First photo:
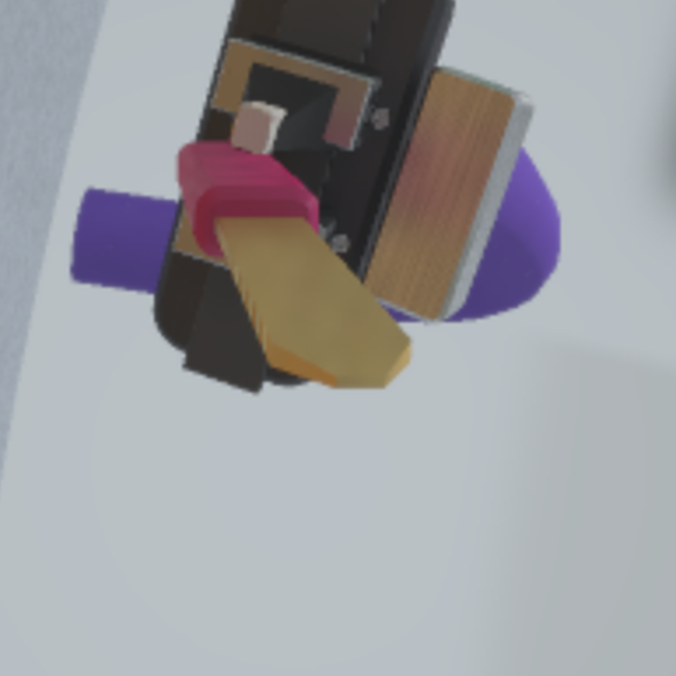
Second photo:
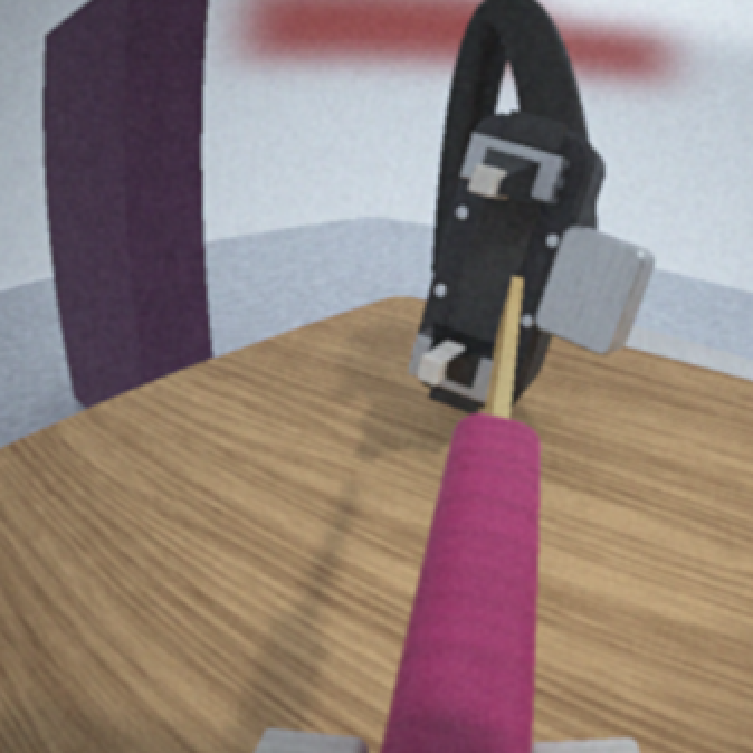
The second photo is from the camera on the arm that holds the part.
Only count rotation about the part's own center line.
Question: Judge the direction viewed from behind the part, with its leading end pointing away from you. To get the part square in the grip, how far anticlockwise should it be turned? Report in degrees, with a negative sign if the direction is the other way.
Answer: 13.6
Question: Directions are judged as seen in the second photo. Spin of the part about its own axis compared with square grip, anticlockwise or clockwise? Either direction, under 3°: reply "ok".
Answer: Clockwise
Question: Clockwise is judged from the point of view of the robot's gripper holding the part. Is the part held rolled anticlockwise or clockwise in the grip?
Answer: Clockwise
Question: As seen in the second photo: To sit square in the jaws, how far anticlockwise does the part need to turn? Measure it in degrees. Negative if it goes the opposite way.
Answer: 13.6
